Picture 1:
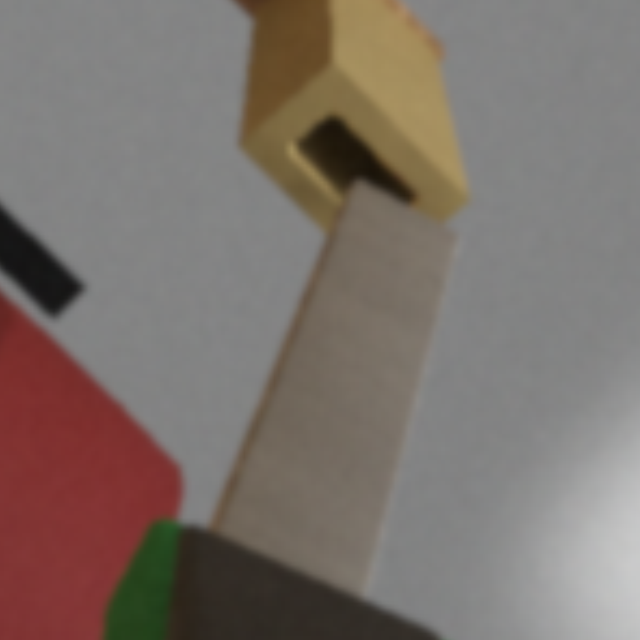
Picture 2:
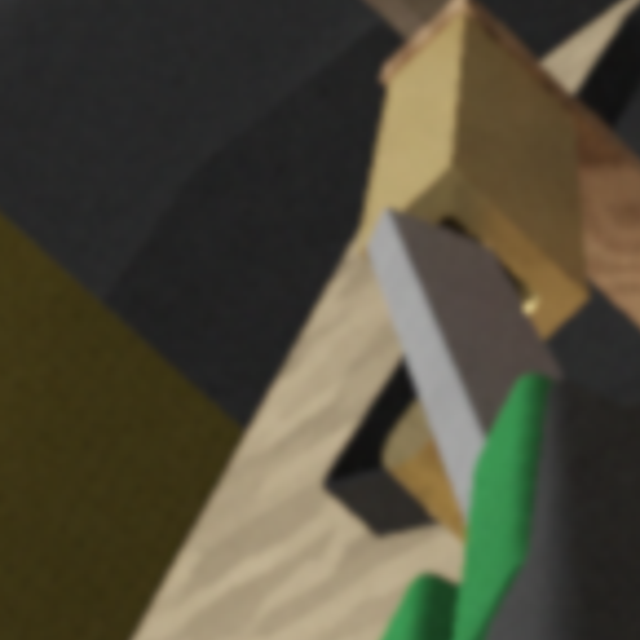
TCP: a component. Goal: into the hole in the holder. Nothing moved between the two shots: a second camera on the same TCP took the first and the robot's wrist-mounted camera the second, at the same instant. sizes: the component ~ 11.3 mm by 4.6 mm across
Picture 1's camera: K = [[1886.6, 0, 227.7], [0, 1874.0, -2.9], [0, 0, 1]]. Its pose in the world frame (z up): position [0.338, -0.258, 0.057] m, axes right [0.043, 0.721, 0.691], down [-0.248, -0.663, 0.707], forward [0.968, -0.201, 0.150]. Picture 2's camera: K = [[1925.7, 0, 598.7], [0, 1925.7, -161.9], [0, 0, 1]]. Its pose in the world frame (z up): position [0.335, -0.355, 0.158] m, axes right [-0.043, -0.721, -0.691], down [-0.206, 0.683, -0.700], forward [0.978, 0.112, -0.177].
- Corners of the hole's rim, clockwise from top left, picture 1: x=289, y=148, x=332, y=110, x=419, y=199, x=376, y=236
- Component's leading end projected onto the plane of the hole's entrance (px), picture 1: x=397, y=213

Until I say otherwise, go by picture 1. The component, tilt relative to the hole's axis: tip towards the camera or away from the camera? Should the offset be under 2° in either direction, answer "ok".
Towards
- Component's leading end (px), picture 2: x=429, y=247
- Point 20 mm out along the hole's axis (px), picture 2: x=469, y=373

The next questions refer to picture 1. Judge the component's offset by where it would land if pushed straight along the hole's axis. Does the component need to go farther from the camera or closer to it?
Closer to the camera, by 4.4 mm.

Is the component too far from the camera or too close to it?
Too far from the camera, by 4.4 mm.
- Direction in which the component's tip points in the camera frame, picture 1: [0.23, -0.33, 0.91]
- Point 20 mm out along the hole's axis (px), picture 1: x=359, y=253
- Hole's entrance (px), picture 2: x=474, y=274

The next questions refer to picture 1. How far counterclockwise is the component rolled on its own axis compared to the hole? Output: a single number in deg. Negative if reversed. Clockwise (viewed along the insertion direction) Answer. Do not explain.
20
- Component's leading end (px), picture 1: x=398, y=224
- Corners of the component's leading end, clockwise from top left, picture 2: x=385, y=204, x=492, y=247, x=472, y=290, x=364, y=248

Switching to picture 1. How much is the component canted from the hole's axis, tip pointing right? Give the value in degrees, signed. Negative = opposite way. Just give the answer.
11
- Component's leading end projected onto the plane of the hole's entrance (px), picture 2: x=430, y=236
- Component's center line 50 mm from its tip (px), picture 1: x=293, y=538
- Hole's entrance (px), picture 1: x=354, y=173
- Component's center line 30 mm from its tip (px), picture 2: x=483, y=365
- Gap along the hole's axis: 2.7 mm

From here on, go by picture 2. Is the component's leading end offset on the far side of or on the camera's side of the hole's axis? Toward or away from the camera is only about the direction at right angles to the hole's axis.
Camera's side

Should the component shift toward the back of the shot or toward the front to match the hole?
Toward the back

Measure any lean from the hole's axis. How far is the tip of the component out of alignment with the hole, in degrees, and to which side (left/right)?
10 degrees, left
